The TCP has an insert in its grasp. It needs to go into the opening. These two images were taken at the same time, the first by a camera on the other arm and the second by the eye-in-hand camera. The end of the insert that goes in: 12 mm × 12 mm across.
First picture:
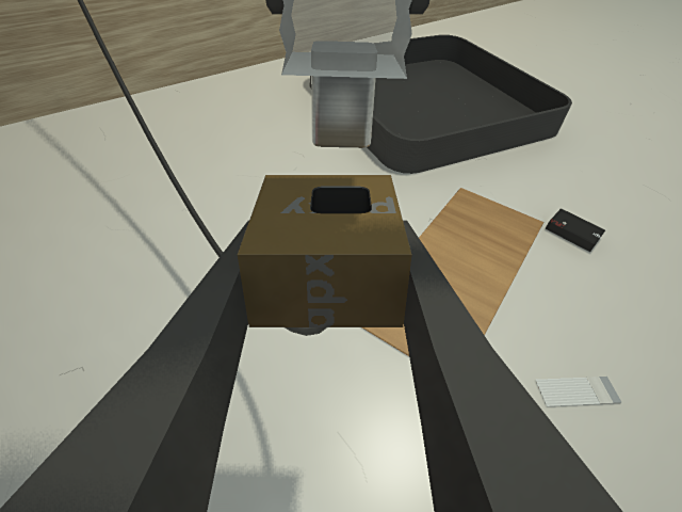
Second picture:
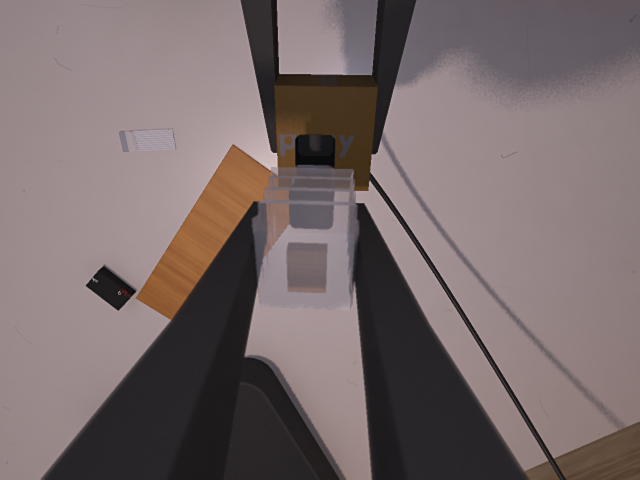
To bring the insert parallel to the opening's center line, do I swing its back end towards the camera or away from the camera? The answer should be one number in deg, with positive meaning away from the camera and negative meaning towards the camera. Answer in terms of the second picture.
1.2

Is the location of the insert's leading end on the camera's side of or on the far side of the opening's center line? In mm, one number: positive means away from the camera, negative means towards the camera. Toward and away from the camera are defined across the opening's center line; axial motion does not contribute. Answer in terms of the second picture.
5

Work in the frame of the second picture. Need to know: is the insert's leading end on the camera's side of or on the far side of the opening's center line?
far side

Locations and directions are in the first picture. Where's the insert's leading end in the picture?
(341, 137)

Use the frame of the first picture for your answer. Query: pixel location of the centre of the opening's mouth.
(340, 199)

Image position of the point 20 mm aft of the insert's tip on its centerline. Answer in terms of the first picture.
(344, 32)

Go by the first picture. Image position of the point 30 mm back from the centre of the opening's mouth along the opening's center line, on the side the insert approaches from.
(341, 48)

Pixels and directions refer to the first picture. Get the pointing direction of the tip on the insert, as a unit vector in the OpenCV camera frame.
[-0.03, 0.82, 0.57]

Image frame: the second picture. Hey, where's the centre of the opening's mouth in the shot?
(315, 154)

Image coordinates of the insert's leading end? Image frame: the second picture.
(314, 183)

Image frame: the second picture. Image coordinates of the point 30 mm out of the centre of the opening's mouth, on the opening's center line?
(313, 196)

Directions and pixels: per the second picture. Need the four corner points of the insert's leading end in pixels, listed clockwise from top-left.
(295, 164), (333, 165), (332, 200), (296, 199)

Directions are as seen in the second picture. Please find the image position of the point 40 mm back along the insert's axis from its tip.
(306, 257)

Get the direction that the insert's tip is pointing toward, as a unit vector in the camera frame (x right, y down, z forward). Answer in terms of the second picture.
[0.04, -0.52, 0.85]

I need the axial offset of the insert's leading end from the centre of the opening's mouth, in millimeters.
12 mm

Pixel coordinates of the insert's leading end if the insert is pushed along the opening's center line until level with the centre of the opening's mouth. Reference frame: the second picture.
(314, 167)

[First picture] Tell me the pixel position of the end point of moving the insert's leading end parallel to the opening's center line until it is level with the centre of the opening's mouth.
(340, 190)

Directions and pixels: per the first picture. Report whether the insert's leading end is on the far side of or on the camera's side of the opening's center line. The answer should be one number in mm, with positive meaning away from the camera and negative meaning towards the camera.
5
